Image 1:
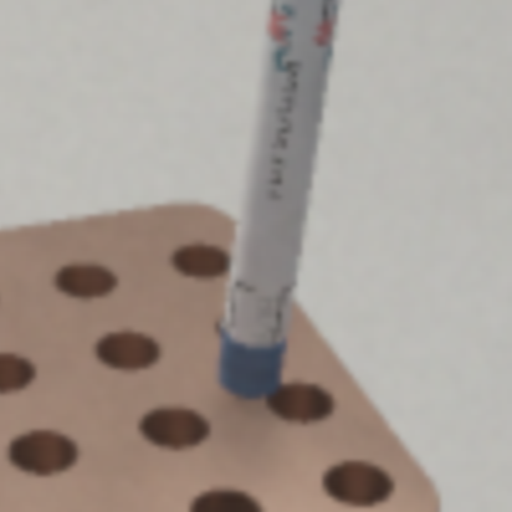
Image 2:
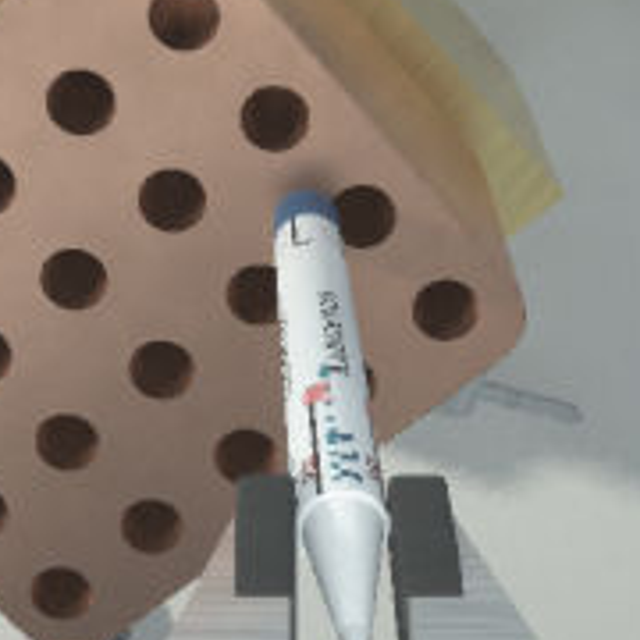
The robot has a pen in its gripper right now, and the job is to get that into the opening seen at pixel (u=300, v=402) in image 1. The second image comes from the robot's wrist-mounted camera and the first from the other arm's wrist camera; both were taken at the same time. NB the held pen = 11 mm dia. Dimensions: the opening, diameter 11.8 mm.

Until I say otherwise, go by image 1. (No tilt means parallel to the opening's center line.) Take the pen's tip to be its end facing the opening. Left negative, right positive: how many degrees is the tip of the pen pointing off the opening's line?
-3°
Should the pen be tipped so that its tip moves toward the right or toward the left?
Its tip should move toward the right.
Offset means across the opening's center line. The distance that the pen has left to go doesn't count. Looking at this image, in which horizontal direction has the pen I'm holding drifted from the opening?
To the left.
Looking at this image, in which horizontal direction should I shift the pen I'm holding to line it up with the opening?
To the right.
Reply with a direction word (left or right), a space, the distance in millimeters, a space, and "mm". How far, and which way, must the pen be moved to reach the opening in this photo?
right 9.3 mm
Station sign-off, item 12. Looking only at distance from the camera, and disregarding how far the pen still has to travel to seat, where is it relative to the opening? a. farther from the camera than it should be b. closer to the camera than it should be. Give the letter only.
a
